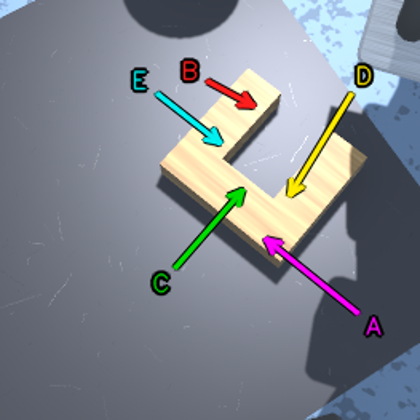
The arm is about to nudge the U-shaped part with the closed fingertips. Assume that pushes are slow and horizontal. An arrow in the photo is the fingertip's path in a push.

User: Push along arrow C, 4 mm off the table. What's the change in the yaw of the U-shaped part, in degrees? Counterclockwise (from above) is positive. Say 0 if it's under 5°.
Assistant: 0
